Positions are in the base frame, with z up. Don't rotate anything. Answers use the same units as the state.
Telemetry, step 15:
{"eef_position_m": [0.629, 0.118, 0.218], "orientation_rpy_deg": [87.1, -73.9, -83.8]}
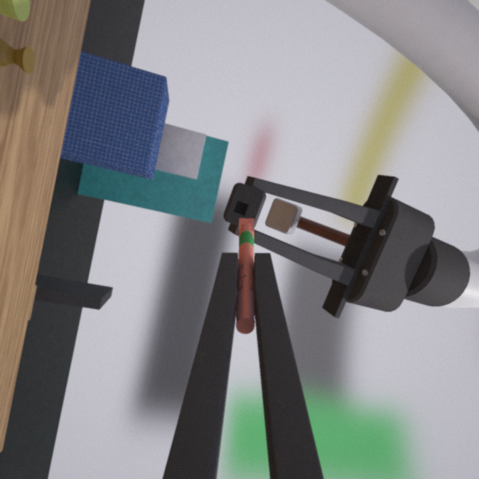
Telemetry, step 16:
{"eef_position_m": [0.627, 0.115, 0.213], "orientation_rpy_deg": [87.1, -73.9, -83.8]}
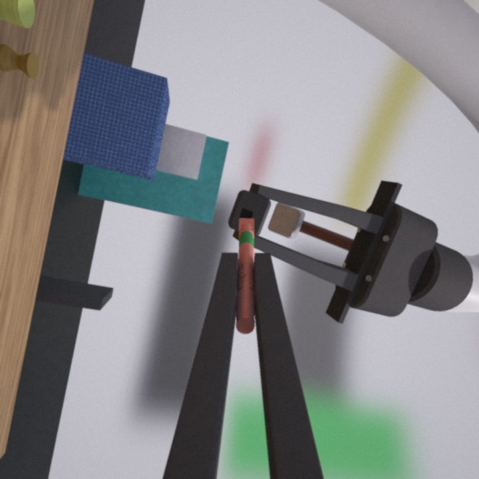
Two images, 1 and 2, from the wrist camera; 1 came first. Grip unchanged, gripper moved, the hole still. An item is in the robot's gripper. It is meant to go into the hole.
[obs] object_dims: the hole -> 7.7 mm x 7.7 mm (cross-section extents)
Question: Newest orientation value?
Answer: [87.1, -73.9, -83.8]

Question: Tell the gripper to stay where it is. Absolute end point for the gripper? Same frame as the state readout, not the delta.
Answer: [0.627, 0.115, 0.213]
